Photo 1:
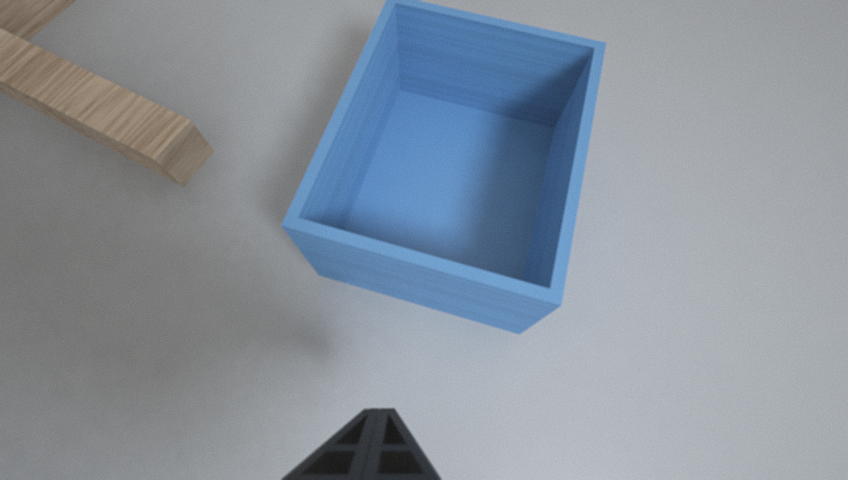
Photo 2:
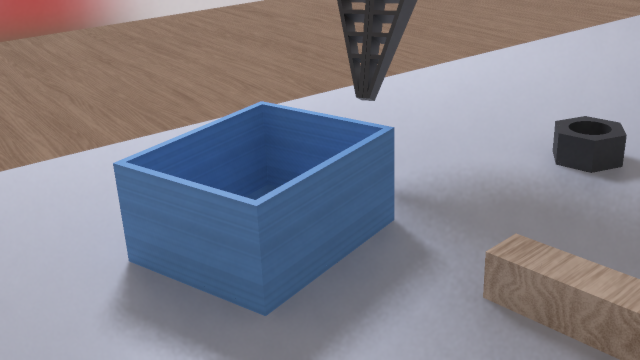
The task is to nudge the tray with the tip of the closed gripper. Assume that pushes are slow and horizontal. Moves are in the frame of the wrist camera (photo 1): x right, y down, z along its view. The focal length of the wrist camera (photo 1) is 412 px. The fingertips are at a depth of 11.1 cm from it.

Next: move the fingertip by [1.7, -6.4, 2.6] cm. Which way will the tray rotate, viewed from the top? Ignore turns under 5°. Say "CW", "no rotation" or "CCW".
no rotation

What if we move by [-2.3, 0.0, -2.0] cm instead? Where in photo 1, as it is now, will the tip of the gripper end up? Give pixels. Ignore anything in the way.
[268, 470]

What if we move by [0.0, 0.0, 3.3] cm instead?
[389, 386]

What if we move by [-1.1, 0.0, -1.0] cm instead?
[331, 448]

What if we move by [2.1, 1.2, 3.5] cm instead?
[450, 418]

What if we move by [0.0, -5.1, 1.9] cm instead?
[386, 240]

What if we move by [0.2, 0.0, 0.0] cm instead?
[387, 430]
